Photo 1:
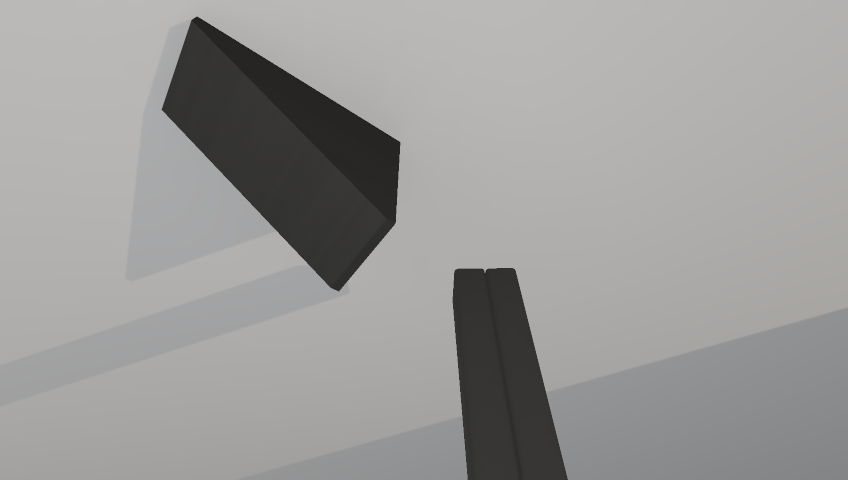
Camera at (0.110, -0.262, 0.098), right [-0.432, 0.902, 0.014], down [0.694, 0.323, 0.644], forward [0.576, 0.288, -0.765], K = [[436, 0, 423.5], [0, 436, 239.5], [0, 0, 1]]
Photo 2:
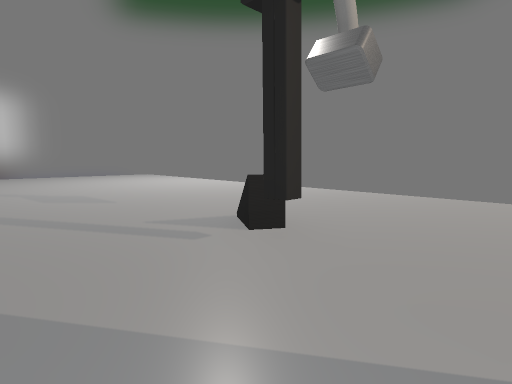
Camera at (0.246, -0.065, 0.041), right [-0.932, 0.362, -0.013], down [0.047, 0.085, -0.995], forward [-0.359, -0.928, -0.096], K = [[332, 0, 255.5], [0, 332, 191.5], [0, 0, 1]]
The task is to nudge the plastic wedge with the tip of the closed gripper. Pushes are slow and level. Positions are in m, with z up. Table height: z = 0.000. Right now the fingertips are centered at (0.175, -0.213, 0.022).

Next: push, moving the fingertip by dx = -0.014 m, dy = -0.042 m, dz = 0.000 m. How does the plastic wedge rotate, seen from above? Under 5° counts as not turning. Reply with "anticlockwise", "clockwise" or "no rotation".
anticlockwise
